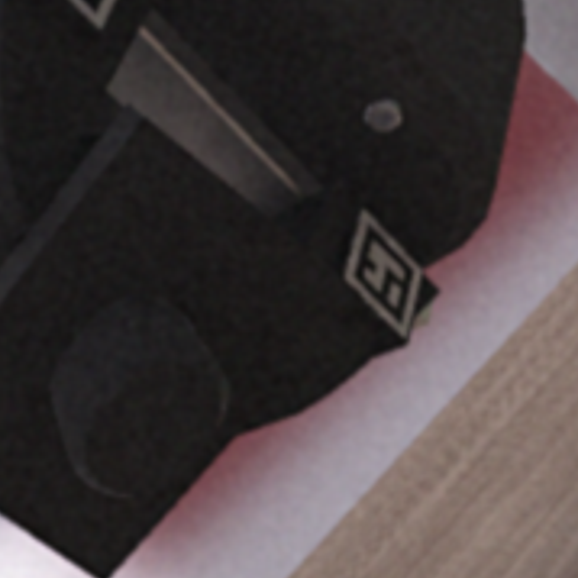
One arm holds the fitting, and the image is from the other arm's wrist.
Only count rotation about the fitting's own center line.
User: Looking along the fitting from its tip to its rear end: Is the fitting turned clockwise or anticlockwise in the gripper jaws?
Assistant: anticlockwise

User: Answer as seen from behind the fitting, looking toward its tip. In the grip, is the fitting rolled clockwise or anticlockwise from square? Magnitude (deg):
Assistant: clockwise, 5 degrees

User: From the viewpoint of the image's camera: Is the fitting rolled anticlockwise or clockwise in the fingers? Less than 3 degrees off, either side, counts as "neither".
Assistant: anticlockwise
